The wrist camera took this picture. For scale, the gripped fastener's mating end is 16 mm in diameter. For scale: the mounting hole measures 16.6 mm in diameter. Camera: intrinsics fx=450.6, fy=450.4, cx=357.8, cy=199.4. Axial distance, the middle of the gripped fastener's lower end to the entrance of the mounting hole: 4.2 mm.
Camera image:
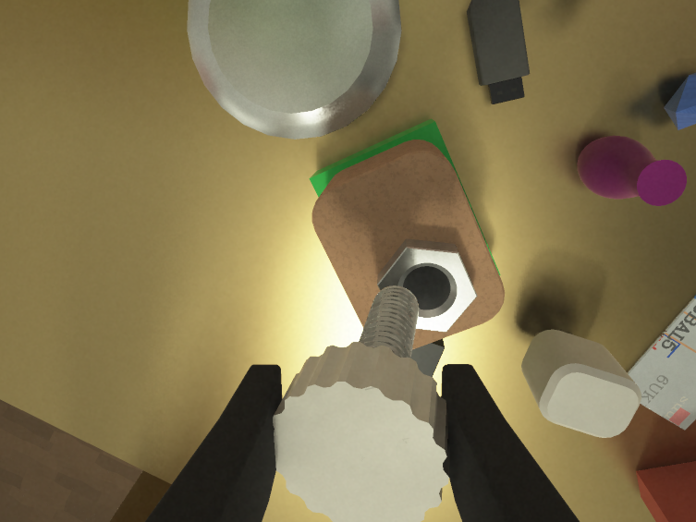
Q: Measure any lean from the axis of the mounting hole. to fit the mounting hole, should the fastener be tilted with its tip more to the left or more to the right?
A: left

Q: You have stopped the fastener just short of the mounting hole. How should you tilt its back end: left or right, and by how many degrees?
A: Right, 8.4°

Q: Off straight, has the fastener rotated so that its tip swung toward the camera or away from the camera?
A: Toward the camera

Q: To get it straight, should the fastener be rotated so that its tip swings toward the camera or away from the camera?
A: Away from the camera

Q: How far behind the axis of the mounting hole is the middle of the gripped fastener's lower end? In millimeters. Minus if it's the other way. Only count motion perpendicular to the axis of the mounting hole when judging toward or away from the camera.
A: 2.6

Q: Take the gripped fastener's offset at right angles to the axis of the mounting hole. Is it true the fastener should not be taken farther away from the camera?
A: Yes
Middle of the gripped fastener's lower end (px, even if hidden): (396, 305)
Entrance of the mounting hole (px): (427, 290)
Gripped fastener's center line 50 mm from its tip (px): (368, 410)
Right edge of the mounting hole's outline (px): (451, 289)
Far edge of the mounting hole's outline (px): (428, 312)
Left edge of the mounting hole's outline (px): (403, 292)
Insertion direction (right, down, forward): [0.07, -0.23, 0.97]
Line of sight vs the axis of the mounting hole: 25.0°
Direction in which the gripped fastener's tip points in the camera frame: [0.21, -0.28, 0.94]
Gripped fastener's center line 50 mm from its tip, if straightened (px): (398, 403)
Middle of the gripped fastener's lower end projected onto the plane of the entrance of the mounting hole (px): (396, 299)
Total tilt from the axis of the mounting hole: 8.7°
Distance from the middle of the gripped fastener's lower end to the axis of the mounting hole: 11.2 mm
